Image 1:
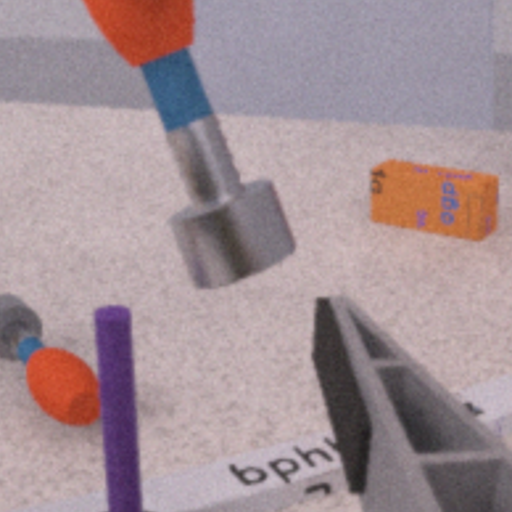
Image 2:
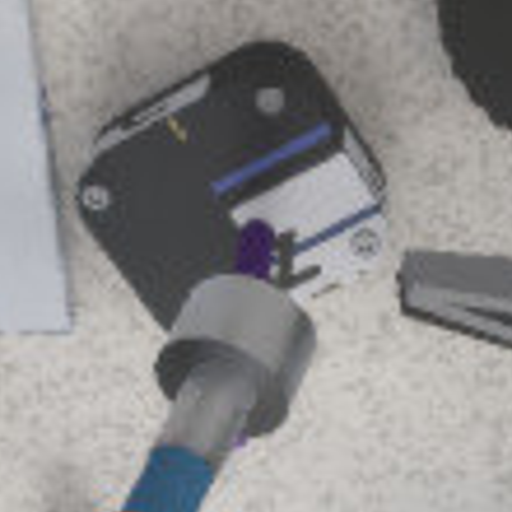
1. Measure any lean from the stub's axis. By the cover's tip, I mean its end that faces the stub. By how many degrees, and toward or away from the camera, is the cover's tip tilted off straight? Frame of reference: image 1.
11 degrees, toward the camera.

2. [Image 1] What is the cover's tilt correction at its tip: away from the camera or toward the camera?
The tip needs 11° away from the camera.

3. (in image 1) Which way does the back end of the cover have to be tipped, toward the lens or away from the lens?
Toward the lens

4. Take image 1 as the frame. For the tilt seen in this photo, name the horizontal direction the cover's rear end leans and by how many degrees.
Left, 19°

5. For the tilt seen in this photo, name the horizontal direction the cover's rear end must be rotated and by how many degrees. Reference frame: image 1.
Right, 19°

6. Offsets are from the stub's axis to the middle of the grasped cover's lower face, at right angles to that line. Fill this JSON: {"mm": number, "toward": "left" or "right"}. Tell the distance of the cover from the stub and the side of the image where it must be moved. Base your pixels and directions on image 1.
{"mm": 21.1, "toward": "left"}

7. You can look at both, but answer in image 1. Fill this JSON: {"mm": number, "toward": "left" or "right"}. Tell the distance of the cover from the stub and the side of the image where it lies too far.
{"mm": 21.1, "toward": "right"}

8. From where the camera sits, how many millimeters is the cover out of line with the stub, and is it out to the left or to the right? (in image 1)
21.1 mm, to the right

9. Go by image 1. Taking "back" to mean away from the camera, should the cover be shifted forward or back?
forward
